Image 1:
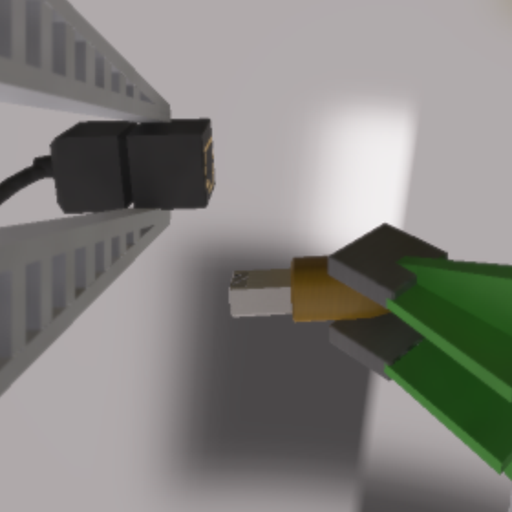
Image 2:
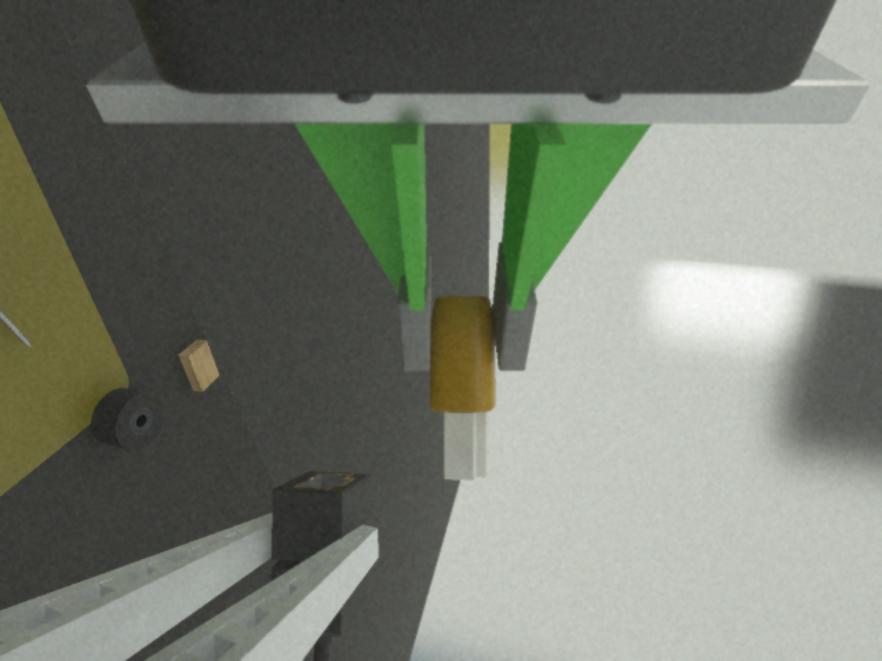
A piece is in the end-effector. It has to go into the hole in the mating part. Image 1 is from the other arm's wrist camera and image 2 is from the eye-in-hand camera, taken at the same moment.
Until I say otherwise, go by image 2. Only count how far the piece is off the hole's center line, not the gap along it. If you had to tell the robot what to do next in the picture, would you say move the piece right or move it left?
I'd say move it left.
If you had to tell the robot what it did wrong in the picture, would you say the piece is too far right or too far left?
I'd say it's too far right.
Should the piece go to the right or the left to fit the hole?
It should go to the left.
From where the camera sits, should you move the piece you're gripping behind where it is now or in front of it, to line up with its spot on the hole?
Behind
